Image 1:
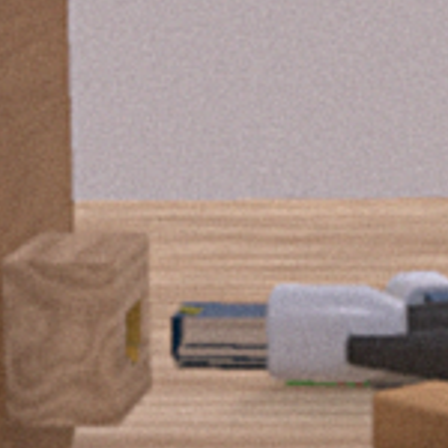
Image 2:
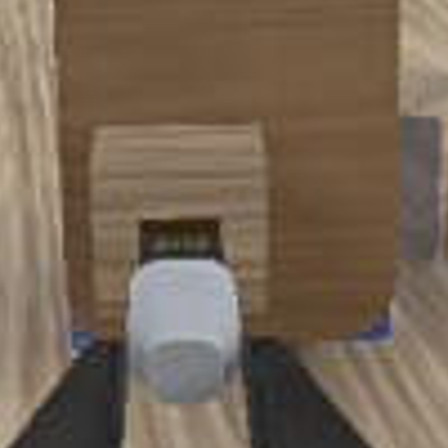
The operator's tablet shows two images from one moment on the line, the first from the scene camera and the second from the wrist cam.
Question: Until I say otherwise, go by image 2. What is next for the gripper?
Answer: It's lined up and straight, so push it straight in.
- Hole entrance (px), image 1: x=133, y=327
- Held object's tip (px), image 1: x=176, y=330
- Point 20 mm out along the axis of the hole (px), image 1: x=261, y=330
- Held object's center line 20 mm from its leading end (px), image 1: x=305, y=332
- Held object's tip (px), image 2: x=181, y=259
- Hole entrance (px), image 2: x=180, y=240
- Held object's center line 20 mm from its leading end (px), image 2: x=183, y=320
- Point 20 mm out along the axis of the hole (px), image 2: x=181, y=296
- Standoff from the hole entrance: 7 mm
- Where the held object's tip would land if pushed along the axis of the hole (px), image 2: x=181, y=241
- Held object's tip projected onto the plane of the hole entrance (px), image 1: x=134, y=329
